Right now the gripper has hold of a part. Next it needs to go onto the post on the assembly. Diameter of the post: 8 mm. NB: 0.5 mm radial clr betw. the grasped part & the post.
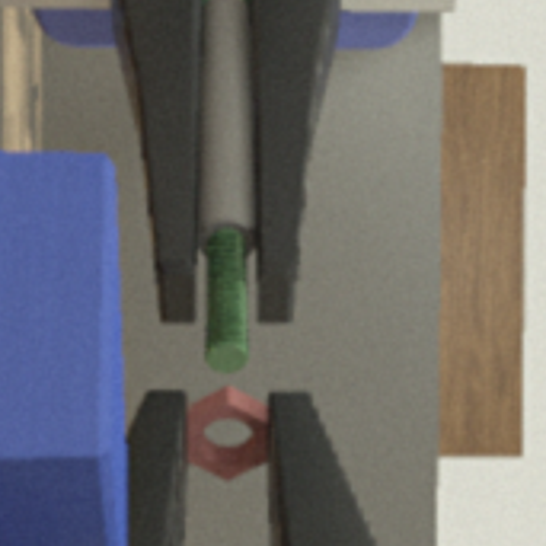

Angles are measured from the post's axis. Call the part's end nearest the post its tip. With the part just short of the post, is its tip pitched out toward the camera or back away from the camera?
Back away from the camera
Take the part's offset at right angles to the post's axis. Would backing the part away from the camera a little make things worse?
Yes
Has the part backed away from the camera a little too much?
Yes
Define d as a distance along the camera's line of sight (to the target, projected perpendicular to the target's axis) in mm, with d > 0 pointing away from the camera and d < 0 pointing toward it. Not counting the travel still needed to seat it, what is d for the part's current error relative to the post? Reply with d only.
2
